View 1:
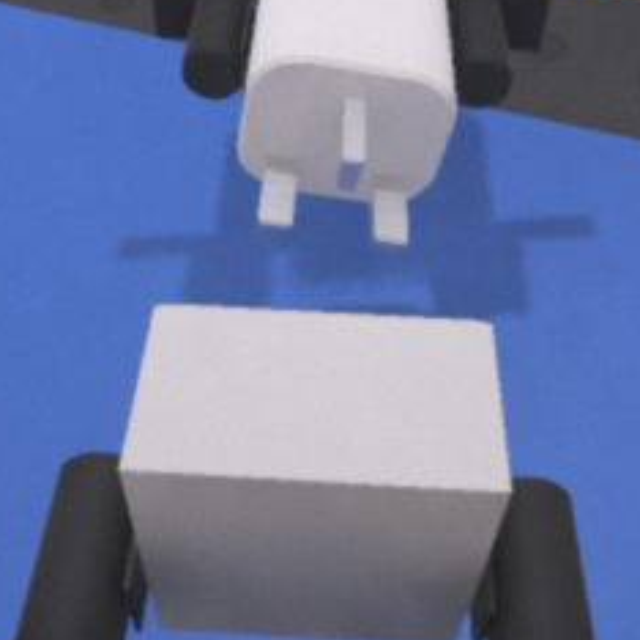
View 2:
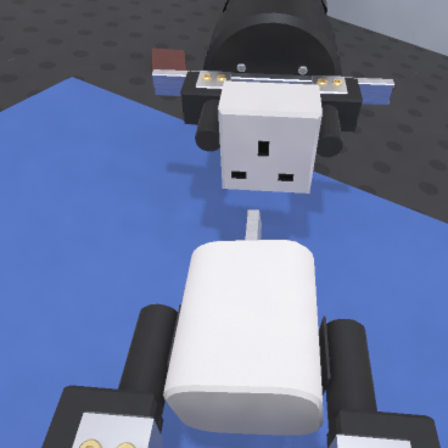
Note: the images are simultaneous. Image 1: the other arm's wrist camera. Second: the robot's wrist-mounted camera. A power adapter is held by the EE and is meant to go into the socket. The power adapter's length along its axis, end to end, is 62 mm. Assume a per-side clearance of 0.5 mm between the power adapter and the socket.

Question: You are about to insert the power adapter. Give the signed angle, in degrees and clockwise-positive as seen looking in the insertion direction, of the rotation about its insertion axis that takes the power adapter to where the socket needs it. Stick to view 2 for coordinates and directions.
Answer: +8°

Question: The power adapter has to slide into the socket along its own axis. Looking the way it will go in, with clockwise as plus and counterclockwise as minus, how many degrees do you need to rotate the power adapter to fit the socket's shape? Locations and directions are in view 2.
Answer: +8°

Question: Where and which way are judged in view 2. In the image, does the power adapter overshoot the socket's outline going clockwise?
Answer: No.

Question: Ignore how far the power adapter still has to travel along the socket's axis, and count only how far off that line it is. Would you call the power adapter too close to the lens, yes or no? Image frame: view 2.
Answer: Yes

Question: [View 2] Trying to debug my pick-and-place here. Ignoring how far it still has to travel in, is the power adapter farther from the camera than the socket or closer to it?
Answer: Closer

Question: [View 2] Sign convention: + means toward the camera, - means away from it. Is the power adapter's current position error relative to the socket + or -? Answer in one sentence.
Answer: The error is +.
